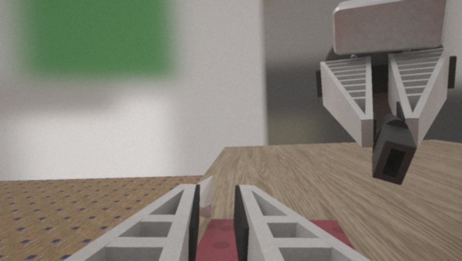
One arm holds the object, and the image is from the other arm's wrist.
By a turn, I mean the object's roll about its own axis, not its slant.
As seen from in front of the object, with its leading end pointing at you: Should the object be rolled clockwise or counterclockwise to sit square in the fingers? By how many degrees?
Counterclockwise, 16°

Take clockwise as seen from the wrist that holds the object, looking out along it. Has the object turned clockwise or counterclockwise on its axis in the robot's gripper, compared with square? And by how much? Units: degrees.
Counterclockwise, 16°

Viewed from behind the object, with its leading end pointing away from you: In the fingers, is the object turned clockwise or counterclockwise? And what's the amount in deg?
Counterclockwise, 16°

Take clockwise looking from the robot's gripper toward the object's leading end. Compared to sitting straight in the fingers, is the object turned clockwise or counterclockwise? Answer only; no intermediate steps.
Counterclockwise
